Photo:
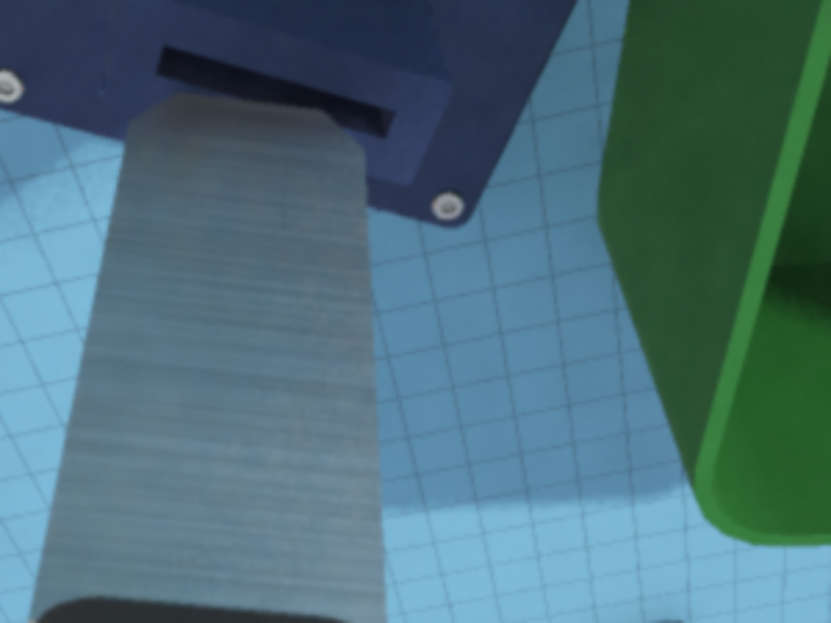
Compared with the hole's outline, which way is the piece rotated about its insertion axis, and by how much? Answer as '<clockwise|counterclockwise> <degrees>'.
counterclockwise 11

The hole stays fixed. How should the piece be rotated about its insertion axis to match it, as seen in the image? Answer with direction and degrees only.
clockwise 11 degrees

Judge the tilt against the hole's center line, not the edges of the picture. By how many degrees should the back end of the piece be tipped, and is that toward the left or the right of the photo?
3°, toward the right.

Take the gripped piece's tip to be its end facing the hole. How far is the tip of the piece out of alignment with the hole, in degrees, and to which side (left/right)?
3 degrees, right

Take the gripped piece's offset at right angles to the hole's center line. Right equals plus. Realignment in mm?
3.1 mm

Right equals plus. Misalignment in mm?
-3.1 mm

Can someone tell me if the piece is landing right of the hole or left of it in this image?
It's landing left of it.
